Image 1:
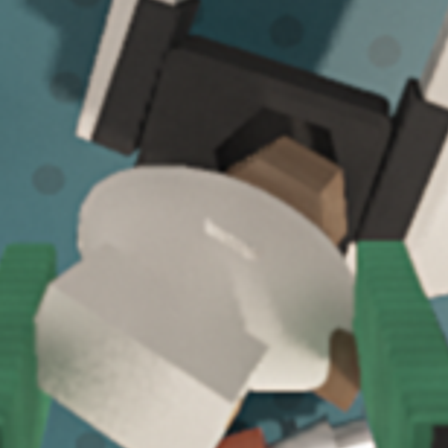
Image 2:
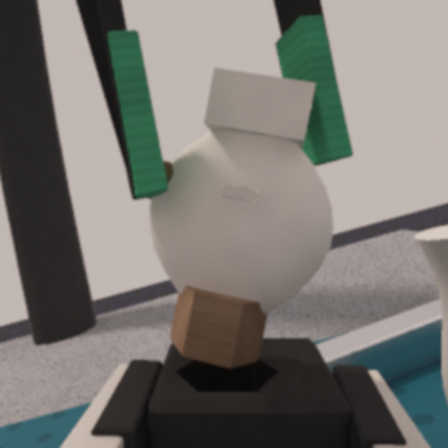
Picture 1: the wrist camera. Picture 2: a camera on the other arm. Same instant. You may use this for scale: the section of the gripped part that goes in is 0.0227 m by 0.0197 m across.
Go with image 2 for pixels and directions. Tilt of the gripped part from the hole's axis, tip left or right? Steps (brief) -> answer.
Tip at (213, 350)
50 mm back along its center line: (252, 151)
If it were straight, that would be at (214, 146)
The difference has a component of 37.9 px right
At about 3.98 px/mm, that's 37.9 / 3.98 = 9.5 mm
Its back end leans asin(9.5 / 50) = 11° that way, so its tip points left
Final answer: left
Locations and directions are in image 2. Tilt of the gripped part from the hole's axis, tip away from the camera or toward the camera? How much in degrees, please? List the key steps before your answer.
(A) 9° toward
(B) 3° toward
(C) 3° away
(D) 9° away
If it were straight, the gripped part would be seen about 70° from end-on
It's seen about 73° from end-on
Its back end leans 73 - 70 = 3° away from the camera, so its tip points toward the camera
Final answer: B
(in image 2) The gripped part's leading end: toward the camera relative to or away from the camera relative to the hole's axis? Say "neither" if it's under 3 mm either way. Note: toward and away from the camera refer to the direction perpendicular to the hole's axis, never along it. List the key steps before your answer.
Image 2: tip at (213, 350), hole at (227, 371)
Image 1: tip at (291, 196), hole at (278, 172)
Let g be the gap along the axis, d the offset away from image 2's camera, and s the offset to the right in image 2
s ≈ -3.5 mm
In image 2 it looks 4.6 mm out along the axis: 0.92 g + 0.38 d + 0.01 s = 4.6
In image 1 it looks 3.2 mm out along the axis: 0.34 g + 0.94 d + 0.03 s = 3.2
Solving: g = 4.2 mm, d = 2.0 mm
Final answer: neither
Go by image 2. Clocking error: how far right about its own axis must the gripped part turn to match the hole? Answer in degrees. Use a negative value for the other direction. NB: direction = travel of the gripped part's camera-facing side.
8
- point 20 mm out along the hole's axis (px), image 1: (264, 211)
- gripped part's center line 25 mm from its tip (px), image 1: (243, 248)
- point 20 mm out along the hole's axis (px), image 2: (227, 287)
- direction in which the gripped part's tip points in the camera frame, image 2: [-0.20, 0.98, -0.09]
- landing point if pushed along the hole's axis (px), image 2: (212, 368)
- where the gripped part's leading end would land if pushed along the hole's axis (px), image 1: (293, 188)
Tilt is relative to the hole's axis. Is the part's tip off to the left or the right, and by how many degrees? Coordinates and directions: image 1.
The right, 11°
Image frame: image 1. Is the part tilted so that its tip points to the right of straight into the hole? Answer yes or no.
yes
